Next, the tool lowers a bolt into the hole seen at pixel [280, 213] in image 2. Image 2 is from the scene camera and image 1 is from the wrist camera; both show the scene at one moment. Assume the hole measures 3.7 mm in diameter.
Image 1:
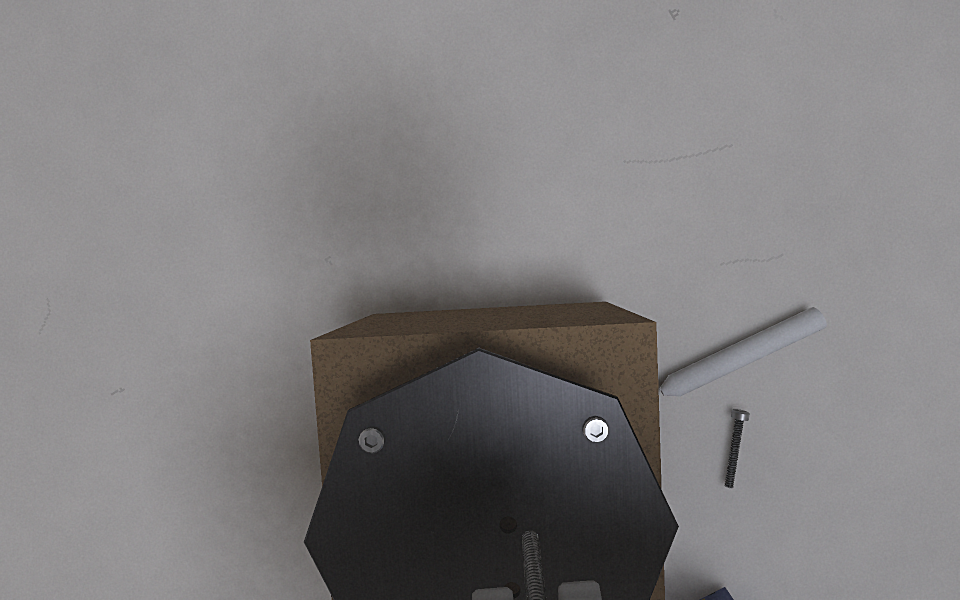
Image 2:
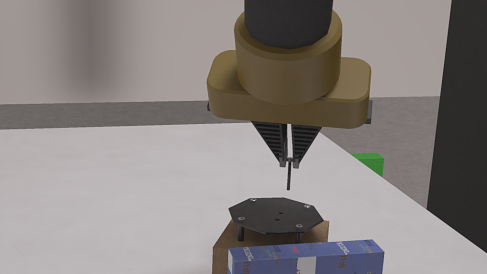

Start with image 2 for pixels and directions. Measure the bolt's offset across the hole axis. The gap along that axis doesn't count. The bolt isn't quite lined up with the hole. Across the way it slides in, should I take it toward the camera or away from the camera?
toward
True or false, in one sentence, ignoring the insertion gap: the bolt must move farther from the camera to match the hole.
False, it must not move farther from the camera.
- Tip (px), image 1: (530, 537)
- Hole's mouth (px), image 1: (508, 525)
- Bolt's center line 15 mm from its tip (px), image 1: (535, 590)
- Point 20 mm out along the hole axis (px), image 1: (509, 581)
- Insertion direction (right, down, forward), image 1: [0.02, -0.08, 1.00]
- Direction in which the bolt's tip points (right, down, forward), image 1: [0.02, -0.08, 1.00]
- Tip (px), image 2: (288, 190)
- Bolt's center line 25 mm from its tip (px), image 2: (290, 160)
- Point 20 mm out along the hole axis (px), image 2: (282, 189)
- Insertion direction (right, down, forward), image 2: [-0.04, 0.96, 0.27]
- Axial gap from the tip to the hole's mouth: 18.2 mm
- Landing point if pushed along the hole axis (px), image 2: (287, 210)
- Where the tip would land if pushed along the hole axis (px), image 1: (526, 493)
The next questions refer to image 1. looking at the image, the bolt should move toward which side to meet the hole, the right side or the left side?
the left side
